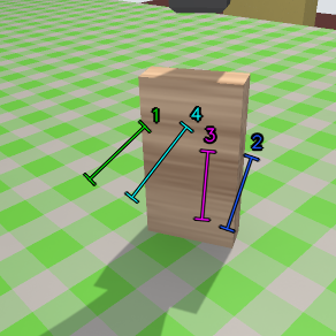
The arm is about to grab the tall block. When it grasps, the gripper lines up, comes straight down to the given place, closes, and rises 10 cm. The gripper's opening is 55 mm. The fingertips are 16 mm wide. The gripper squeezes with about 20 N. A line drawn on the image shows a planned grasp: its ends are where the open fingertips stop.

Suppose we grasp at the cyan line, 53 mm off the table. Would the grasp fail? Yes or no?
Yes
